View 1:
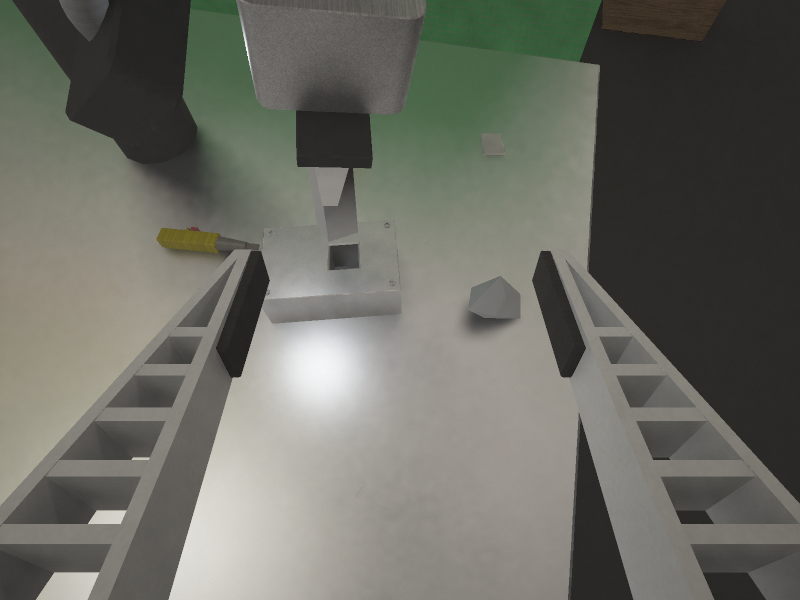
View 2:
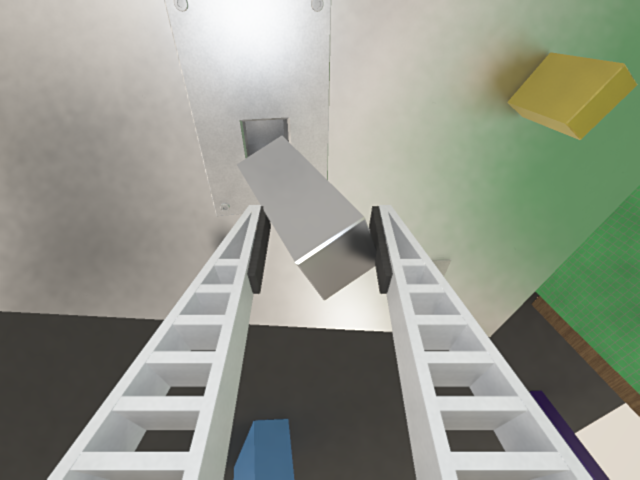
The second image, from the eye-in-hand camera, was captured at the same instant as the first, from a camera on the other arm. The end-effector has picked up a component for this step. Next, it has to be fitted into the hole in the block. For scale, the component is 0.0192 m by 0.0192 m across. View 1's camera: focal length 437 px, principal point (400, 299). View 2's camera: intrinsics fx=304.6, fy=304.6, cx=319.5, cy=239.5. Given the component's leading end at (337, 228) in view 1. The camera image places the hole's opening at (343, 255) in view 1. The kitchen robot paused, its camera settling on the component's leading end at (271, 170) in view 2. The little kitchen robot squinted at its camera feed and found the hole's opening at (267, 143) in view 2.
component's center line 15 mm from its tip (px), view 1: (334, 208)
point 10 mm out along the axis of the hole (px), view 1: (341, 247)
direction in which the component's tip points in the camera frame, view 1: [-0.01, 0.69, 0.73]
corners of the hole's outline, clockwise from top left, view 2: (242, 122), (287, 119), (290, 162), (248, 165)
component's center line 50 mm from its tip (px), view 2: (332, 249)
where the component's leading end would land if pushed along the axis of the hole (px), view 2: (267, 142)
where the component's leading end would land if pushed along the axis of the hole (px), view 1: (343, 255)
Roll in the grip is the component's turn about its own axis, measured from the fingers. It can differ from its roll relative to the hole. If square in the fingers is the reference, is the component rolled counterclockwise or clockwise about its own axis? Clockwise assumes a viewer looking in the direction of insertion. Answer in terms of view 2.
counterclockwise
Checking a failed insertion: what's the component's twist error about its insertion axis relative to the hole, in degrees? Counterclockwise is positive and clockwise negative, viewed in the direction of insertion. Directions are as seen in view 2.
24°
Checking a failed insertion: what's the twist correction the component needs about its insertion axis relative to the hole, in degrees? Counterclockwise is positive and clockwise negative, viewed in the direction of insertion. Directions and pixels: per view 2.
-24°
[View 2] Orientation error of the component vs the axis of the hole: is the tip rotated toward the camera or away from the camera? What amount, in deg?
toward, 3°
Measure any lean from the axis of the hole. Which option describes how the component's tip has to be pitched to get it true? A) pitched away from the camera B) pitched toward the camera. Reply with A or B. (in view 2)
A
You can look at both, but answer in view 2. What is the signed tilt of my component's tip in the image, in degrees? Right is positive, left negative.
-15°
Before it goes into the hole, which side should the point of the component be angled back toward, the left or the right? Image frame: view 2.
It should be angled back toward the right.
